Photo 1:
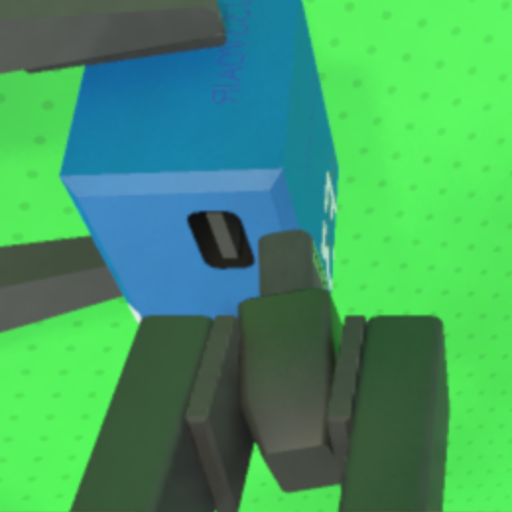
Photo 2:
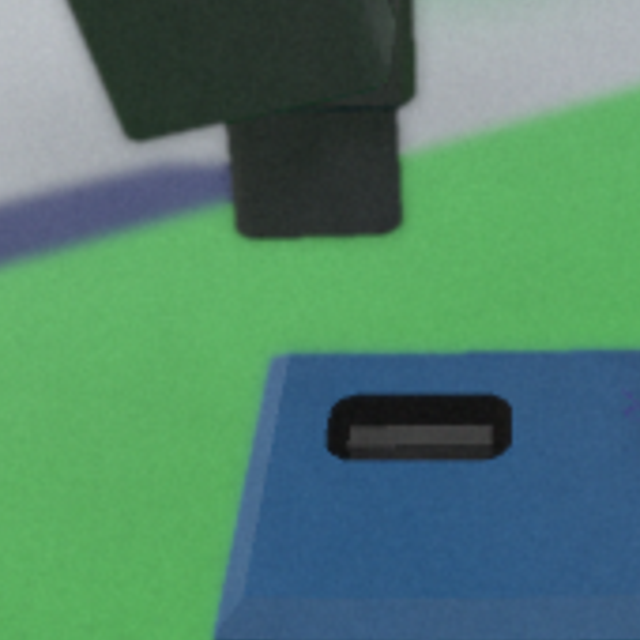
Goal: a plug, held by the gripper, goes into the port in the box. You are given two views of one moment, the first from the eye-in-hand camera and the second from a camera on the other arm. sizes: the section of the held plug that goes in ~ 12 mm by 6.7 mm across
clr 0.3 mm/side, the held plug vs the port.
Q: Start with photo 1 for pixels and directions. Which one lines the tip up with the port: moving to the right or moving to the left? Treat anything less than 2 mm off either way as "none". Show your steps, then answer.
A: Tip at (293, 259), port at (221, 240)
Gap along the axis ≈ 9.3 mm
Pushed straight in, it lands at (298, 203)
Its miss has a component of 71.8 px to the right
Scale that way ≈ 7.74 px/mm
Offset = 71.8 / 7.74 = 9.3 mm
Final answer: Left

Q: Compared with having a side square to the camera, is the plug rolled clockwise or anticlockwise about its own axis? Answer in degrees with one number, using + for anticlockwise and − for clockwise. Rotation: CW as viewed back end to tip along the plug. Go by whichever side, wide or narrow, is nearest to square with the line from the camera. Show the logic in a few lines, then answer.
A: Across its tip, its midline runs from (267, 264) to (319, 255)
Square to the camera, that would run from (266, 260) to (320, 259)
So it's rolled about 12° anticlockwise
Final answer: 12

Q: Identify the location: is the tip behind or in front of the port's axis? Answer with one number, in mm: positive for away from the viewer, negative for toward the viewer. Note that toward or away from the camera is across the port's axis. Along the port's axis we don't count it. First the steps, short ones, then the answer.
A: Photo 1: tip at (293, 259), port at (221, 240)
Photo 2: tip at (319, 220), port at (419, 426)
Let g be the gap along the axis, d the offset away from photo 1's camera, and s the offset to the right in photo 1
s ≈ 9.3 mm
In photo 1 it looks 1.0 mm out along the axis: 0.79 g + 0.62 d - 0.02 s = 1.0
In photo 2 it looks -6.1 mm across the axis (right is positive): 0.93 d + 0.35 s = -6.1
Solving: g = 9.4 mm, d = -10.1 mm
Final answer: -10.1

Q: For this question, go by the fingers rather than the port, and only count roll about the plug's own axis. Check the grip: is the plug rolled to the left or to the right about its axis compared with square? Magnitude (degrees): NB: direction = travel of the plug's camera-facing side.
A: 4 degrees left
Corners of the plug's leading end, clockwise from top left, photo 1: (253, 234), (308, 225), (329, 283), (279, 291)
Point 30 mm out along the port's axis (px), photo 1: (197, 433)
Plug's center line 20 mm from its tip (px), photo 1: (300, 393)
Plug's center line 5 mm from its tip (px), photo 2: (315, 155)
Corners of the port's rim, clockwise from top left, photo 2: (331, 393), (512, 392), (512, 460), (321, 461)
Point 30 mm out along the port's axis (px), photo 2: (394, 21)
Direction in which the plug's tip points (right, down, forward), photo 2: [0.03, 0.94, 0.34]
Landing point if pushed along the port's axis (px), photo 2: (330, 326)
